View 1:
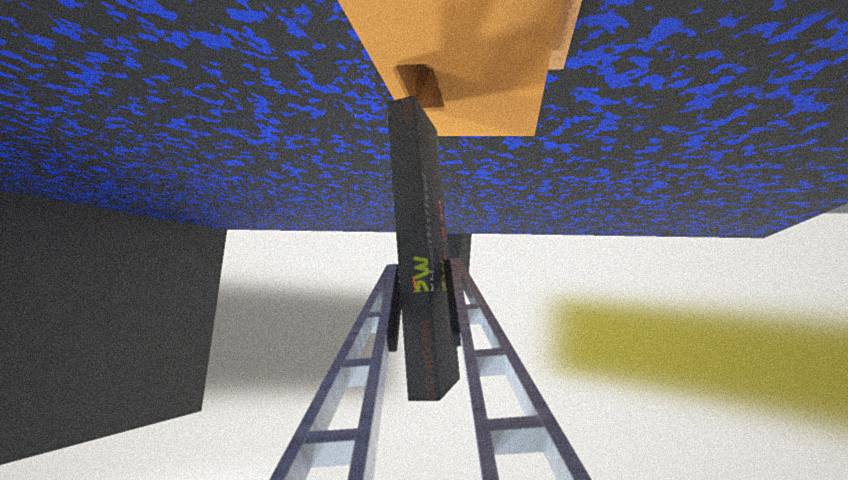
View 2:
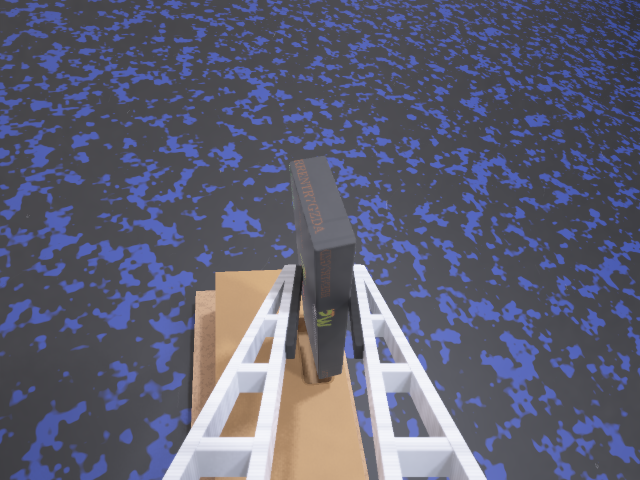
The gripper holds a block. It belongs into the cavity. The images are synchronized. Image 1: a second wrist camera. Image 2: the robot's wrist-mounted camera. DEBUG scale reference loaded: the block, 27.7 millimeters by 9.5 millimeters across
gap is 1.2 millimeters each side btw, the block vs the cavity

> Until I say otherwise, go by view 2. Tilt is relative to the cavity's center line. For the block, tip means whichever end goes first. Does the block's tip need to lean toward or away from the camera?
It needs to lean toward the camera.

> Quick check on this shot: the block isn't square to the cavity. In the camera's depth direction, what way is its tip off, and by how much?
Away from the camera, 5°

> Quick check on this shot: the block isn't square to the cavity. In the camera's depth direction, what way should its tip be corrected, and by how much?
Toward the camera, 5°

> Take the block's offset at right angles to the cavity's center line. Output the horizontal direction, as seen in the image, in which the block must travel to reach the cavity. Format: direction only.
left

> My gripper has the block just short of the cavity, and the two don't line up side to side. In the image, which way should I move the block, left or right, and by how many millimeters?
Left, 2.6 mm

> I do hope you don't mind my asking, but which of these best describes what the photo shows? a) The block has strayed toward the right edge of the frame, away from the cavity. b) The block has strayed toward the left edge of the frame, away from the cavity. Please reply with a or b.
a

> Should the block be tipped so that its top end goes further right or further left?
right

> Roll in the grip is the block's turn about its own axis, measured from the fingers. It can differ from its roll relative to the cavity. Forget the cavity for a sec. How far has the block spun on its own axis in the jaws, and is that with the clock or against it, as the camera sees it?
14 degrees against the clock

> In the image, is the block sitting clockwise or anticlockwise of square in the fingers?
anticlockwise

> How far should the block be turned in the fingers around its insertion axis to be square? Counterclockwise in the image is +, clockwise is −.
-14°

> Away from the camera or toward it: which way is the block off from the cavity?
toward

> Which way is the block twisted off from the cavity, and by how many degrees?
Counterclockwise, 5°

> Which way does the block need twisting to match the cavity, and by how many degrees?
Clockwise, 5°
